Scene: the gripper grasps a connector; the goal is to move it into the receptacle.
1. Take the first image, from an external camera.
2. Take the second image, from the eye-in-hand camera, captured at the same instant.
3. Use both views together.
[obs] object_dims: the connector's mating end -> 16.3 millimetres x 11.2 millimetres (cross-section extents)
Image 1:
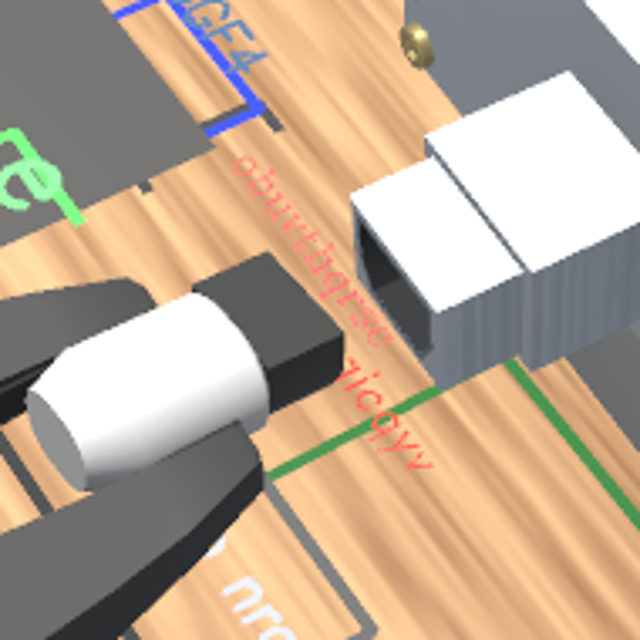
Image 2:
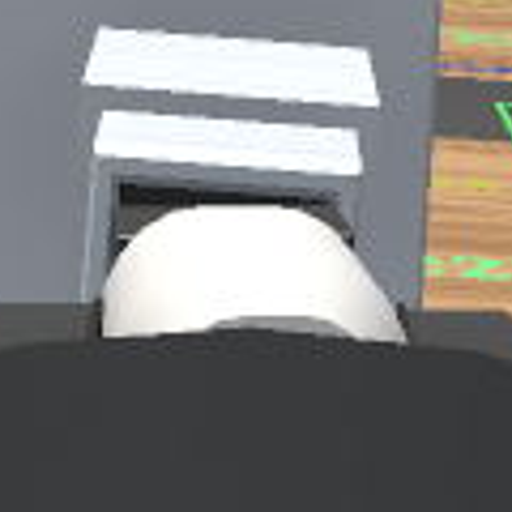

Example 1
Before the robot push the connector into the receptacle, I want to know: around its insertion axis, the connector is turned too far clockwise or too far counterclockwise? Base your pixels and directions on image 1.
Too far counterclockwise

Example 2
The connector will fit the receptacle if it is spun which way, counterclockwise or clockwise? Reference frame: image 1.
clockwise

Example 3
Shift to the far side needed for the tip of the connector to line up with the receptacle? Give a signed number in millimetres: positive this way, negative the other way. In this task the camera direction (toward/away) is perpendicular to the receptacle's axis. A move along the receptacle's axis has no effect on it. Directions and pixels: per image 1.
2

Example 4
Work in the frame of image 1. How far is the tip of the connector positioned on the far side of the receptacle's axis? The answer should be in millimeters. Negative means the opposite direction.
-2

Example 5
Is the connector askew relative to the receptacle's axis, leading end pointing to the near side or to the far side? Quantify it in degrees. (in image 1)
far side, 9°

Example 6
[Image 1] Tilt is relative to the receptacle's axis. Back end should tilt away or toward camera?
away
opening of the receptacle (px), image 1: (394,294)
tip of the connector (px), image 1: (306,323)
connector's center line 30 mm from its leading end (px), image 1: (86,426)
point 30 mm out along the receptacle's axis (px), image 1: (173,397)
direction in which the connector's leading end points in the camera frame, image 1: [0.77, -0.40, 0.49]
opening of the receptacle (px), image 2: (219,267)
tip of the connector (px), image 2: (222,287)
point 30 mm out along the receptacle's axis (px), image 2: (212,423)
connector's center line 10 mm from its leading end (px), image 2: (234,319)
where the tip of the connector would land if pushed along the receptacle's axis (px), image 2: (224,234)
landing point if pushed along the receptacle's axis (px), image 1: (394,282)

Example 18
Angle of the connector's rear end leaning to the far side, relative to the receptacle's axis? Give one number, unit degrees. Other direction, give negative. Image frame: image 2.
-7

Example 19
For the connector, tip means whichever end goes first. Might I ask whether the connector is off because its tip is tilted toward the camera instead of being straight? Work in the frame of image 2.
No

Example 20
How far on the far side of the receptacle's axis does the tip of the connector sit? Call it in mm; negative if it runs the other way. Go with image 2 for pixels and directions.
-2

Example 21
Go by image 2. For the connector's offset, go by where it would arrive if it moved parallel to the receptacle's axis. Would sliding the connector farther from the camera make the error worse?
No
